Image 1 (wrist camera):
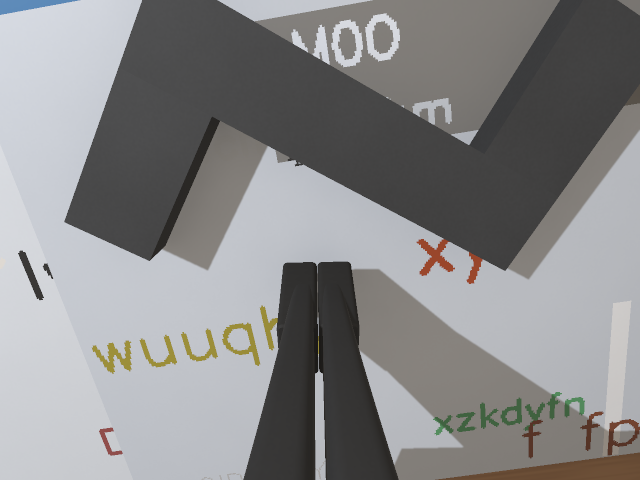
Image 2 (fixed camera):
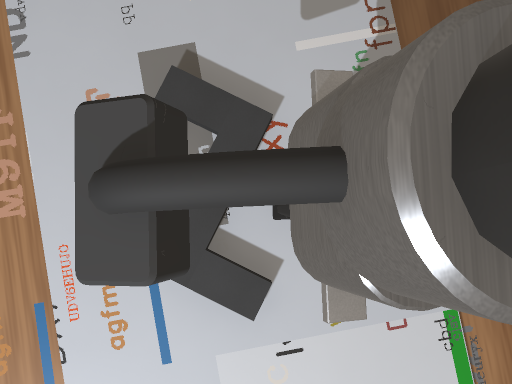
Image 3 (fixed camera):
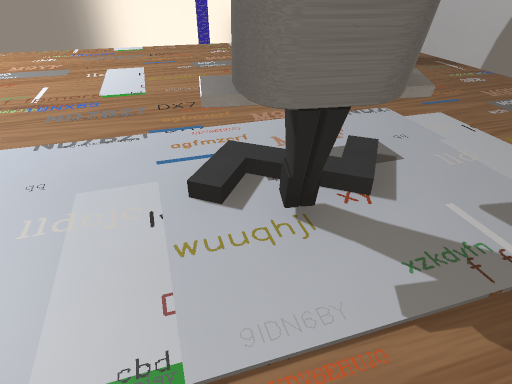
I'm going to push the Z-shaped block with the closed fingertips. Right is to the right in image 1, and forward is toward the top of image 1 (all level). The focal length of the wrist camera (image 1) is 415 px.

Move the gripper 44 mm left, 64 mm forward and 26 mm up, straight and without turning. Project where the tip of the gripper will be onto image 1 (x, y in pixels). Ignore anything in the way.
[78, 29]

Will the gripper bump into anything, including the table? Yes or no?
No

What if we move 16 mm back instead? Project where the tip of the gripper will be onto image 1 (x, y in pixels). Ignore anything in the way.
[317, 333]

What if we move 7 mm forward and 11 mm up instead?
[316, 279]
